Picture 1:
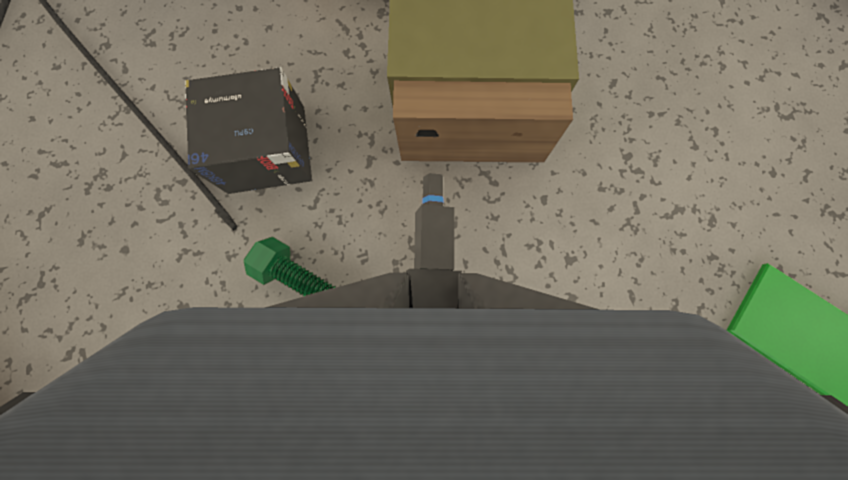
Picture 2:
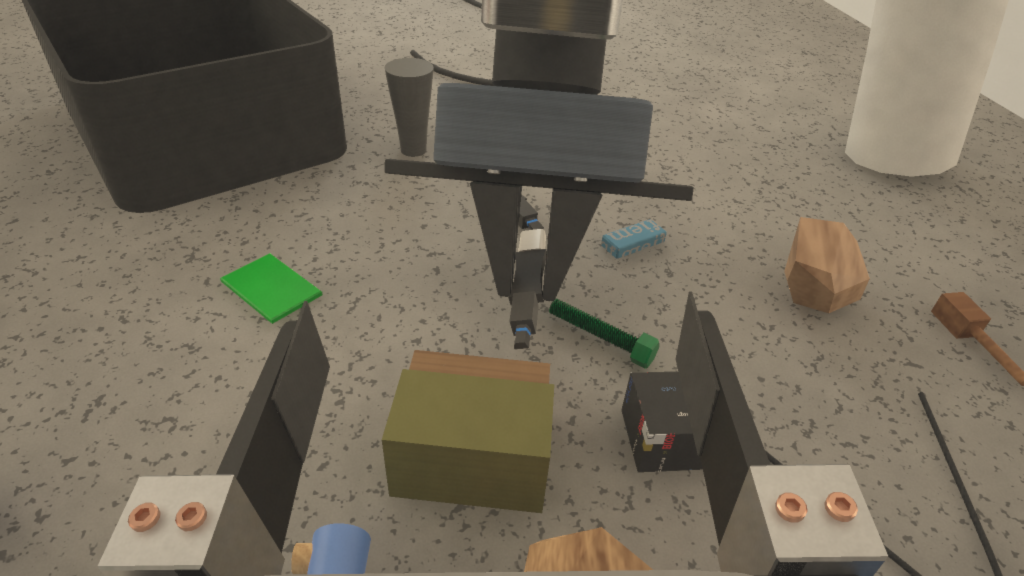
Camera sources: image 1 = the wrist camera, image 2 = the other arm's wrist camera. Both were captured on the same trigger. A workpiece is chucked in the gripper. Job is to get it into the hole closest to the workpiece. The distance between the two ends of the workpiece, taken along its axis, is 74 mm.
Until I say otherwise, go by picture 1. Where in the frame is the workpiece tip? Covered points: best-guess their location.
(434,175)
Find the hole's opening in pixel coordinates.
(427,133)
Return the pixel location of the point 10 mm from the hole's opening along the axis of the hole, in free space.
(426,164)
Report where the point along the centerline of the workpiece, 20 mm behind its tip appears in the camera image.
(434,243)
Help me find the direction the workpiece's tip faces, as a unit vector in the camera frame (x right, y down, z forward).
[0.01, -0.98, 0.21]
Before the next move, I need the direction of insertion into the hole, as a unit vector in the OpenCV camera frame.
[0.01, -0.98, 0.21]
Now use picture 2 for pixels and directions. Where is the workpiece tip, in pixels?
(520,345)
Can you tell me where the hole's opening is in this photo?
(523,377)
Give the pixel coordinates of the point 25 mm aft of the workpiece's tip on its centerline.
(525,303)
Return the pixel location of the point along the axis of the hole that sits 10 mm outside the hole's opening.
(525,357)
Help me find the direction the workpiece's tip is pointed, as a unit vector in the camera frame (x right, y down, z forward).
[-0.09, 0.64, -0.76]
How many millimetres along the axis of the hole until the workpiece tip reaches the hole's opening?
14.3 mm
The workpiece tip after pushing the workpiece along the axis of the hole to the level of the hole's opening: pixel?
(517,373)
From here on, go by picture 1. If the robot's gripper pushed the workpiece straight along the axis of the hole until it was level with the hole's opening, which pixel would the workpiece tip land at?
(434,130)
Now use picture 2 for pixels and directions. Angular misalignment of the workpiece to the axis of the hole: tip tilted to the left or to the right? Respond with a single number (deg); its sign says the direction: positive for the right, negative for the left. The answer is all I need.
0
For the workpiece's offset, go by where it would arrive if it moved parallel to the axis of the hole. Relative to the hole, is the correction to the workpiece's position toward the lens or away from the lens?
Away from the lens
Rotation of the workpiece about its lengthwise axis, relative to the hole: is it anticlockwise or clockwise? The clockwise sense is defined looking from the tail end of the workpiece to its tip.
Clockwise
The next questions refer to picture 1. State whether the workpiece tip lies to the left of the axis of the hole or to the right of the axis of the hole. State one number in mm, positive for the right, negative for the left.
2.3
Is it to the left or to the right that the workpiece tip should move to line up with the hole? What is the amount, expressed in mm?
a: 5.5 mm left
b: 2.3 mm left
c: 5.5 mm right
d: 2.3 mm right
b
